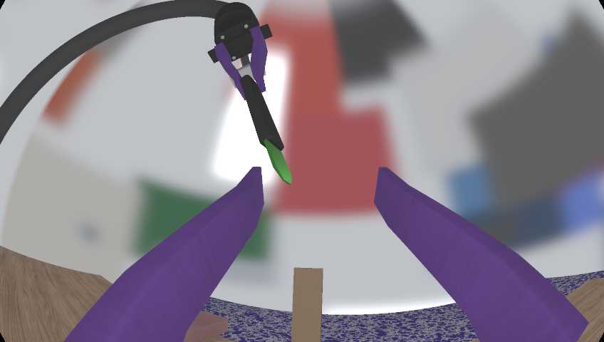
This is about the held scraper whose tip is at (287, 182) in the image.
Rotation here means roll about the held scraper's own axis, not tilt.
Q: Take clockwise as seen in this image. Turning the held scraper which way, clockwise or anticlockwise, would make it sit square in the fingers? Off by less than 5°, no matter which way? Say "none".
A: clockwise
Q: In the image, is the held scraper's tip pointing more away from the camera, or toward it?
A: toward
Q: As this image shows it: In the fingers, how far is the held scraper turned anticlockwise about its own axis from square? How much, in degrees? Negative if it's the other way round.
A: 12
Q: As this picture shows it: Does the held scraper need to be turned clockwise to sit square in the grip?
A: yes
